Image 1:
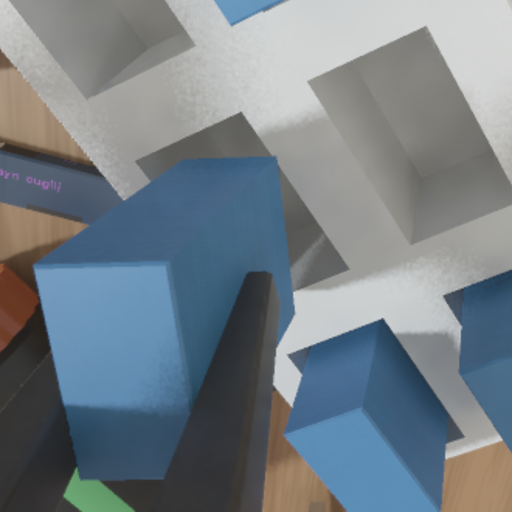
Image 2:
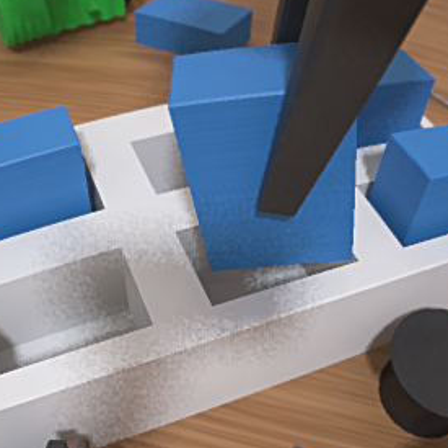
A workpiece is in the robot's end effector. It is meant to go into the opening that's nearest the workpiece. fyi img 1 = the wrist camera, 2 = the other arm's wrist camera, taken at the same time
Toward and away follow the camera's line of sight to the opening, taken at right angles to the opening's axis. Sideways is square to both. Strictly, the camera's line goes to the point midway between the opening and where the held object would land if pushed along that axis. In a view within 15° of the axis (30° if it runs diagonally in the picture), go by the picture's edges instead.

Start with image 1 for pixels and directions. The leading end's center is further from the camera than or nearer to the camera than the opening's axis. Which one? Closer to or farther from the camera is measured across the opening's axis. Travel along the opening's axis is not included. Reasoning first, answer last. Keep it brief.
Image 1: leading end at (241, 237), opening at (246, 217)
Image 2: leading end at (279, 237), opening at (267, 245)
Let g be the gap along the axis, d the offset away from image 1's camera, and s the offset to the right in image 1
s ≈ 1.1 mm
In image 1 it looks 4.0 mm out along the axis: 0.6 g + 0.8 d = 4.0
In image 2 it looks 2.4 mm out along the axis: 0.67 g - 0.29 d + 0.68 s = 2.4
Solving: g = 3.5 mm, d = 2.4 mm
So: further
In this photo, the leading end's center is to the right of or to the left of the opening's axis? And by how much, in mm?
1.1 mm right
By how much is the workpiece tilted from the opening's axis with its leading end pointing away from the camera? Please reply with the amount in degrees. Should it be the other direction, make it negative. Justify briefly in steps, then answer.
Leading end at (241, 237)
30 mm back along its center line: (178, 310)
If it were straight, that would be at (186, 342)
The difference has a component of 23.2 px nearer to the camera
At about 4.63 px/mm, that's 23.2 / 4.63 = 5.0 mm
Its tail end leans asin(5.0 / 30) = 10° that way, so its leading end points further from the camera
So: +10
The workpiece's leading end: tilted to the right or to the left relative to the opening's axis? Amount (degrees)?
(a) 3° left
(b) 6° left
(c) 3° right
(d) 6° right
d
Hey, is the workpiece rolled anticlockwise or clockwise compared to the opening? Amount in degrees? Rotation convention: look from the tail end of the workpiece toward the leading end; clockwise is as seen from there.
23° clockwise
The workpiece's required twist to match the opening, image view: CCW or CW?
CCW
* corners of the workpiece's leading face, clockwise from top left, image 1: (186, 160), (275, 157), (293, 310), (210, 313)
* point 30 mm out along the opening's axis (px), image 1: (192, 315)
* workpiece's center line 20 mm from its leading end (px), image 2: (273, 178)
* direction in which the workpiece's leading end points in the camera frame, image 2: [0.17, 0.52, 0.84]
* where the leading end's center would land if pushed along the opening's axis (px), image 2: (277, 247)
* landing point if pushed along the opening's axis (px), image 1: (246, 228)
